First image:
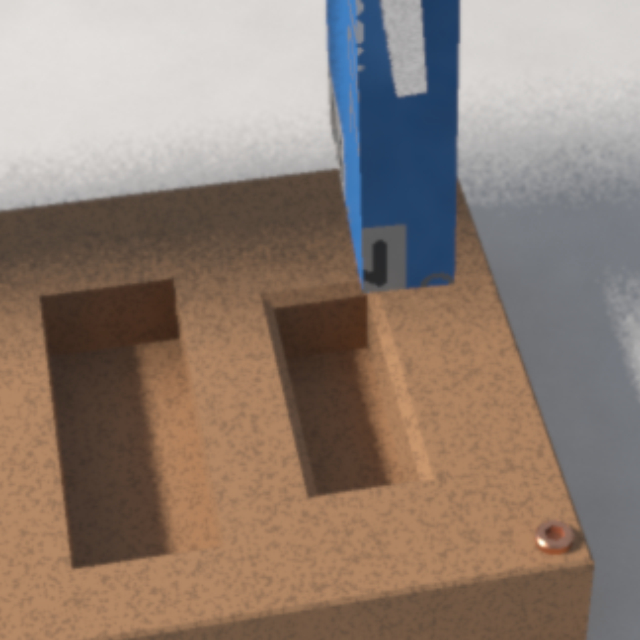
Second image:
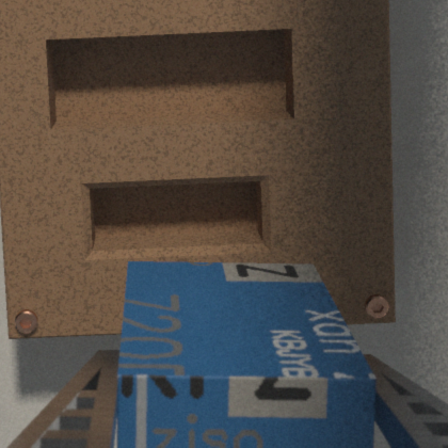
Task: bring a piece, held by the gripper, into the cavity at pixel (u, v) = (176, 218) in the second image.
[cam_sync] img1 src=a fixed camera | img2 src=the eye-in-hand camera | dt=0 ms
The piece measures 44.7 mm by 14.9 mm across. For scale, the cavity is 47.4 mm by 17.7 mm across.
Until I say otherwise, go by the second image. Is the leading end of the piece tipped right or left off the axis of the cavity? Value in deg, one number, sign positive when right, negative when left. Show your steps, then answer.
Leading end at [219, 292]
50 mm back along its center line: [238, 380]
If it were straight, that would be at [238, 382]
The difference has a component of 0.1 px right
At about 5.28 px/mm, that's 0.1 / 5.28 = 0.0 mm
Its tail end leans asin(0.0 / 50) = 0° that way
Answer: 0

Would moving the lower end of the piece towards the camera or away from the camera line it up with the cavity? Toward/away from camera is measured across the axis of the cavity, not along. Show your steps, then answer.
The second image: leading end at [219, 292], cavity at [176, 218]
The first image: leading end at [389, 201], cavity at [343, 382]
Let g be the gap along the axis, d the offset away from the second image's camera, and s the offset to the right in the second image
s ≈ 8.1 mm
In the second image it looks 18.6 mm out along the axis: 0.26 g + 0.96 d - 0.06 s = 18.6
In the first image it looks 30.3 mm out along the axis: 0.71 g + 0.19 d + 0.68 s = 30.3
Solving: g = 31.9 mm, d = 11.2 mm
Answer: towards

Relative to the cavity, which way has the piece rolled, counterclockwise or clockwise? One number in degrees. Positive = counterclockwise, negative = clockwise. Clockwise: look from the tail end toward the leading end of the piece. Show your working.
Across its leading end, its midline runs from [127, 290] to [312, 293]
Matched to the cavity, that would run from [127, 296] to [312, 288]
So it's rolled about 3° clockwise
Answer: -3
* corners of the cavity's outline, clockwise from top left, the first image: [272, 299], [367, 287], [420, 472], [317, 488]
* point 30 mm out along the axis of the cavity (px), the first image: [340, 253]
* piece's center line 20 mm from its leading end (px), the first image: [388, 105]
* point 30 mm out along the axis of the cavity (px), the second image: [179, 250]
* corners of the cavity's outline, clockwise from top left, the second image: [88, 190], [261, 182], [263, 245], [92, 253]
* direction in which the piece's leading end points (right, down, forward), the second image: [0.00, -0.09, 1.00]
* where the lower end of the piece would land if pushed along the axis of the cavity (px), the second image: [211, 252]
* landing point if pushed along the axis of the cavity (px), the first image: [390, 338]

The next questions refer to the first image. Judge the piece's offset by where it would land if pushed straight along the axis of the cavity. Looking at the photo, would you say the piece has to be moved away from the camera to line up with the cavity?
No

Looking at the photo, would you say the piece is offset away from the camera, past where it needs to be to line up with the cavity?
Yes
